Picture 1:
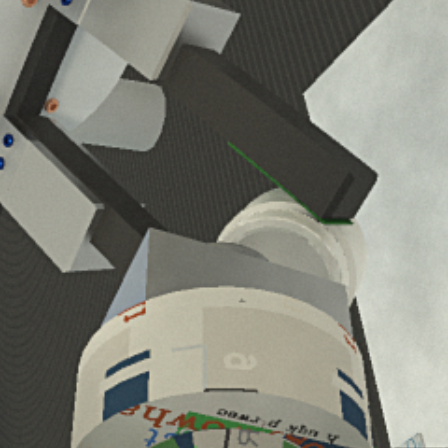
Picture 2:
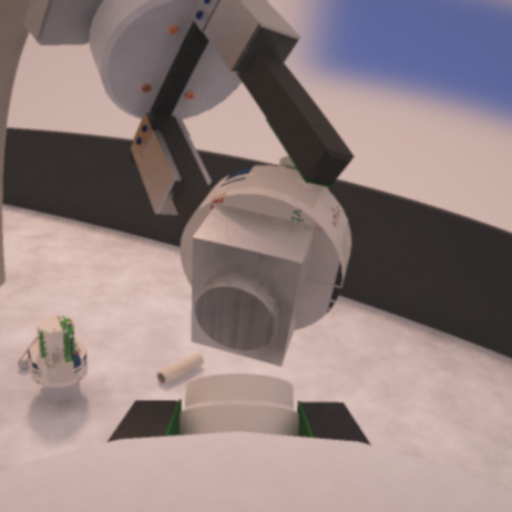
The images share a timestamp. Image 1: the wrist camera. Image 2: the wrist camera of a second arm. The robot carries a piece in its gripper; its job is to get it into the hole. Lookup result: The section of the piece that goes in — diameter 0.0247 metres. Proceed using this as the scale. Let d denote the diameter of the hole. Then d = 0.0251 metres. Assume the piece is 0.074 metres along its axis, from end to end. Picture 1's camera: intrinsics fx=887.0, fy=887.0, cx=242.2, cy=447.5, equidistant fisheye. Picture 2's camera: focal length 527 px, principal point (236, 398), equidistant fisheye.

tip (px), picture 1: (219, 282)
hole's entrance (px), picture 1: (274, 285)
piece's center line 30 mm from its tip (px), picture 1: (221, 402)
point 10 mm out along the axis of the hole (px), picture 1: (262, 300)
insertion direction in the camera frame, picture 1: [0.27, -0.48, 0.83]
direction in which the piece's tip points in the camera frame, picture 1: [-0.03, -0.84, 0.53]
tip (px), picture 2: (234, 319)
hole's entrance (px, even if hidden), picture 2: (239, 386)
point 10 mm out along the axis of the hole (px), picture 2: (239, 353)
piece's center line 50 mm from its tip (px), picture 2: (277, 230)
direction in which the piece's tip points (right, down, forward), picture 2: [-0.30, 0.73, -0.61]
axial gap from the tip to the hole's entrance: 0.0172 m
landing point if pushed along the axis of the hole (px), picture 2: (233, 379)
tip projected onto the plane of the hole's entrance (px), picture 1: (242, 258)
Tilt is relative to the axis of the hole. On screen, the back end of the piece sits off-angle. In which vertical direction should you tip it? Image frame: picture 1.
Up
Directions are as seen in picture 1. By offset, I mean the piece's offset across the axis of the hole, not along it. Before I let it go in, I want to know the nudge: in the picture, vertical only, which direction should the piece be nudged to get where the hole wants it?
Down
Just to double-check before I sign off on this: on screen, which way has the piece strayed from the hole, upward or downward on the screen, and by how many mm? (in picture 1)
Upward, 5.7 mm
